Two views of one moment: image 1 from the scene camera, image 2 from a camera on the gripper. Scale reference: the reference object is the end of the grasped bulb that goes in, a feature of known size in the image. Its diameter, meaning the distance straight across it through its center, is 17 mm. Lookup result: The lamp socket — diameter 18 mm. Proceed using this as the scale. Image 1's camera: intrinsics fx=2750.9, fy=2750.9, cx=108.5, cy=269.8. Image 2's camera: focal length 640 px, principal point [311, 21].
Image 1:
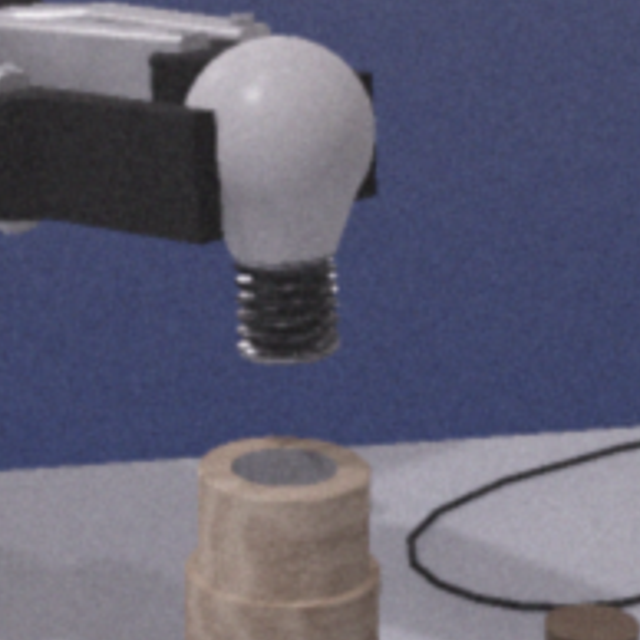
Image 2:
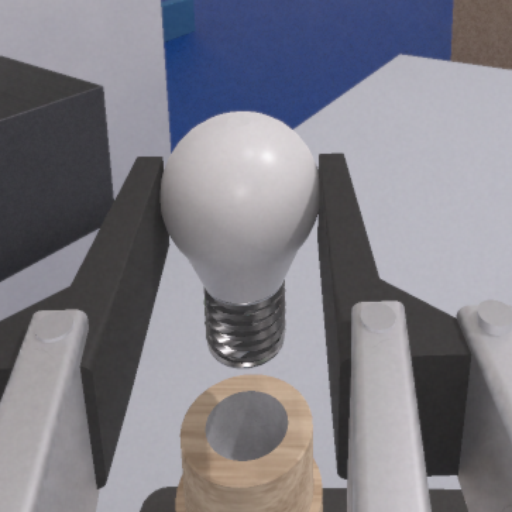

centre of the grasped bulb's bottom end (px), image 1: [289, 351]
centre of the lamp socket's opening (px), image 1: [284, 467]
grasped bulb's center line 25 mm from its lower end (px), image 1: [281, 201]
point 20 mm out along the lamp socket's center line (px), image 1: [286, 352]
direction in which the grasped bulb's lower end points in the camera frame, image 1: [0.07, 0.97, 0.24]
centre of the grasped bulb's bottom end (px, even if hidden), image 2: [246, 338]
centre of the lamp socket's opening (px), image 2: [247, 423]
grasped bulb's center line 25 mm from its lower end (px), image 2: [243, 239]
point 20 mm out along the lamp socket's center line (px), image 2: [243, 346]
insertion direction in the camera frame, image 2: [0.01, 0.97, 0.24]
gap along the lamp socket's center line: 21 mm
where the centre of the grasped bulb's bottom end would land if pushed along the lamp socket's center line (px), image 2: [249, 418]
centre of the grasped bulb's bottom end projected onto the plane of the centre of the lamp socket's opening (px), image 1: [287, 469]
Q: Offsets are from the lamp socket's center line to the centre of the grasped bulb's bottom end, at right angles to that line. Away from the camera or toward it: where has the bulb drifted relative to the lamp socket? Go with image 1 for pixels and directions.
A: Toward it
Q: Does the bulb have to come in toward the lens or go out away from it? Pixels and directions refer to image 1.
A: out
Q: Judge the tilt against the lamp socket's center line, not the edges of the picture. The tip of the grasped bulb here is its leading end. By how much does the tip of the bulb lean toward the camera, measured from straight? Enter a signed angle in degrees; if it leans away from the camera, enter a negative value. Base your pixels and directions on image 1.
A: 3°
